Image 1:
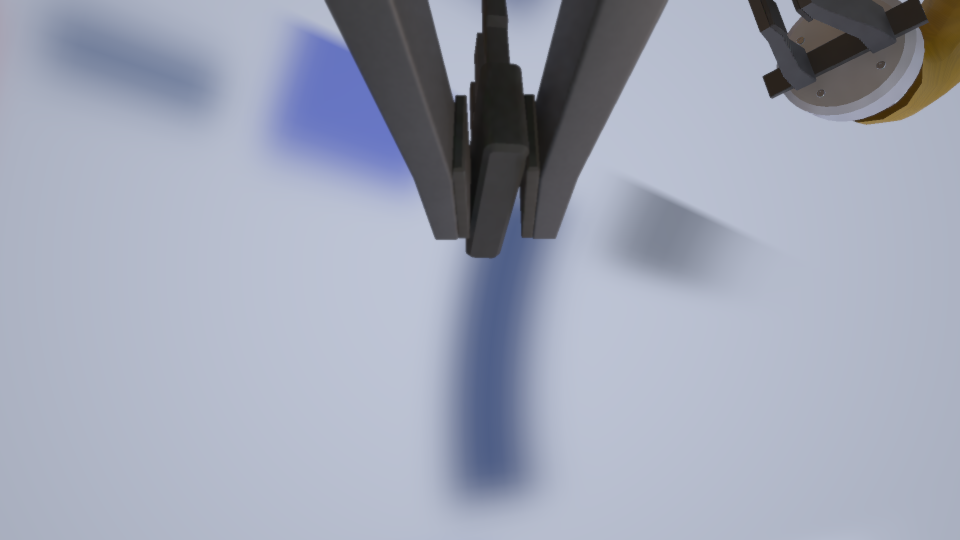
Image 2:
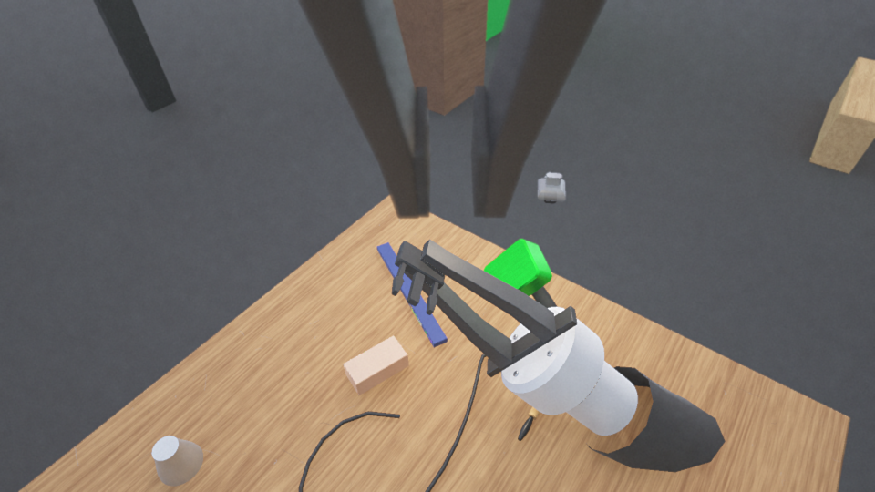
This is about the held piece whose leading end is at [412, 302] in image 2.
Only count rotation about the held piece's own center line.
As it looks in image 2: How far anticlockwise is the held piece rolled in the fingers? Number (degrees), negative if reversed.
8
